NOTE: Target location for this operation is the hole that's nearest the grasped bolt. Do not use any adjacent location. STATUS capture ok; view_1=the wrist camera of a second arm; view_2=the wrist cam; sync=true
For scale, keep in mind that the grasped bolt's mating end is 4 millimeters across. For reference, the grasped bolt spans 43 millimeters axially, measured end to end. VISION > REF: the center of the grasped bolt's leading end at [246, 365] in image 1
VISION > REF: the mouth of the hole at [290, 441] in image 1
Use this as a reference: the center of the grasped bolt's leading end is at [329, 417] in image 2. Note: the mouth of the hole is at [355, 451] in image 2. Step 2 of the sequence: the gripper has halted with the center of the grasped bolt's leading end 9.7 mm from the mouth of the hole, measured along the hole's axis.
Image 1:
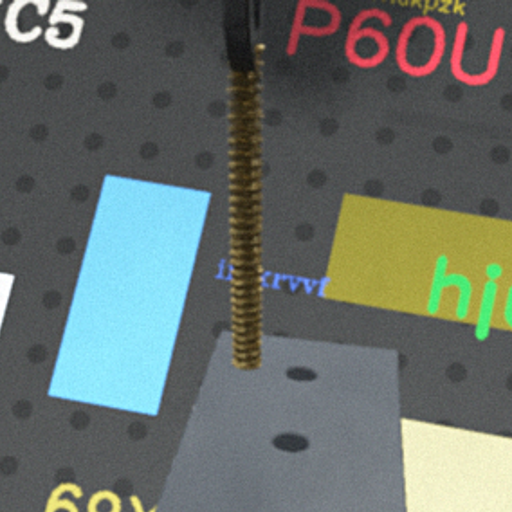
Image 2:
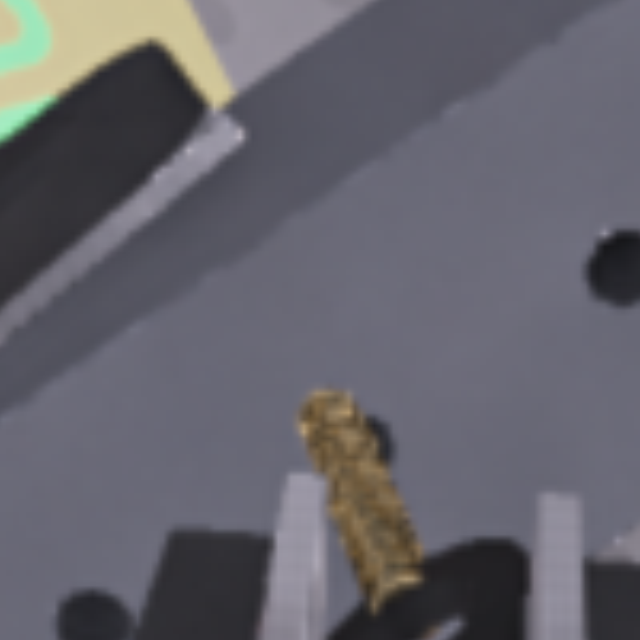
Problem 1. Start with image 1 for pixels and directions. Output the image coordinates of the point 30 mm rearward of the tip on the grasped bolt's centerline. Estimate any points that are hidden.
[245, 68]
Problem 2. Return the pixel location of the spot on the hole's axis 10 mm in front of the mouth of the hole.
[294, 372]
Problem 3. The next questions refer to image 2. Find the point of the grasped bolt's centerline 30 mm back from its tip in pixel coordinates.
[404, 598]
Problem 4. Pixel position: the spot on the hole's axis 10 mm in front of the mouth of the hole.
[371, 509]
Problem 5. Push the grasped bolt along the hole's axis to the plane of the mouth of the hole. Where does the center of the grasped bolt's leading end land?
[314, 365]
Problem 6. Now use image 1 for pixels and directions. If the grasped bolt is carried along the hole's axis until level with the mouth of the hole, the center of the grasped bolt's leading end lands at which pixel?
[246, 432]
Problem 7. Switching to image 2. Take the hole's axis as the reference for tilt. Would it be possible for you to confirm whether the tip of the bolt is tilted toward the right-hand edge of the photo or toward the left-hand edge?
It is tilted toward the left-hand edge.
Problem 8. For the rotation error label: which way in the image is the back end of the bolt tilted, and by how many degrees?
Right, 2°
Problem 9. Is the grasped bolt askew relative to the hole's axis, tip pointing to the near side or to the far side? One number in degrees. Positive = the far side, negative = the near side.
2
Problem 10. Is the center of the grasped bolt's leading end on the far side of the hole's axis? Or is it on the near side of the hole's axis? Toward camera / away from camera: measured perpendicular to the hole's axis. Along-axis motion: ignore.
Near side
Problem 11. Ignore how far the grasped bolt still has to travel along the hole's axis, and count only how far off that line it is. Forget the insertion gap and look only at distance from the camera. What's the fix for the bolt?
Move it away from the camera.
